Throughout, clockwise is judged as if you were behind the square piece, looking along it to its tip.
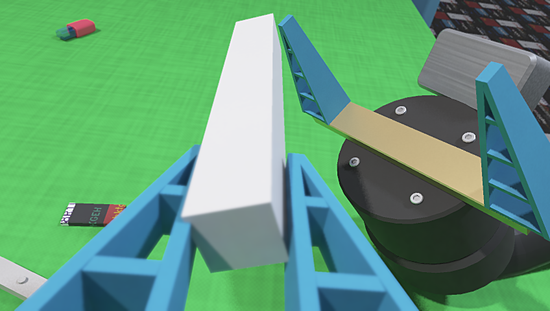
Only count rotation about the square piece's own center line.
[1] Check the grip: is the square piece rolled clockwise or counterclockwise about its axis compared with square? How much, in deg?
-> 19.3° counterclockwise
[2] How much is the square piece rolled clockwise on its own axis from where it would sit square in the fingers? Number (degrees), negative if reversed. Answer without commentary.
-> -19.3
